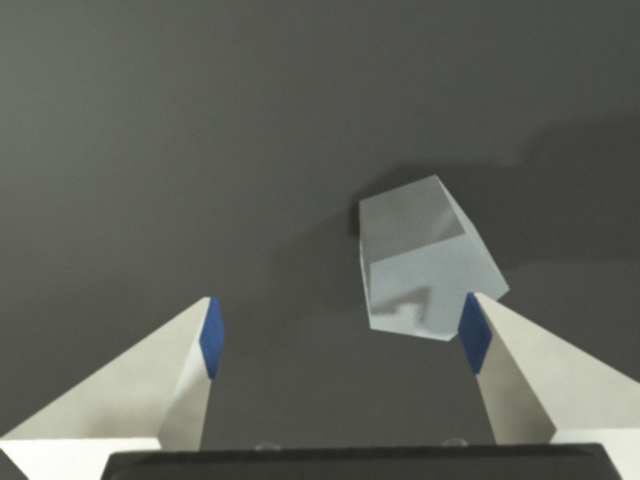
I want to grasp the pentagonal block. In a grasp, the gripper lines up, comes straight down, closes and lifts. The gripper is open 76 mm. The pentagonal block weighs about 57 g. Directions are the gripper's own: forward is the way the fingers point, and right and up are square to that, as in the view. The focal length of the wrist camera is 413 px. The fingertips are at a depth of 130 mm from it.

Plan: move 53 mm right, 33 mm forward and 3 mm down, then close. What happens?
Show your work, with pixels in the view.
Open fingertips: (376, 256) and (573, 253)
Their height above the table: 17 mm
Way in: a finger hits the pentagonal block at (382, 277).
Answer: A finger hits the pentagonal block on the way in.

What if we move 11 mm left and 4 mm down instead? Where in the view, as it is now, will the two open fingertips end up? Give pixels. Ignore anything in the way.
(188, 325) and (425, 321)

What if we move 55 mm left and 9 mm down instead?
(56, 337) and (289, 333)

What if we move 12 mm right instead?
(260, 315) and (500, 310)

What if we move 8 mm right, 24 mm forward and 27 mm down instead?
(262, 318) and (451, 314)

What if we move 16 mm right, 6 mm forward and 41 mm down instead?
(280, 378) and (477, 374)

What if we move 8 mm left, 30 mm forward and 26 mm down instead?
(223, 306) and (407, 303)
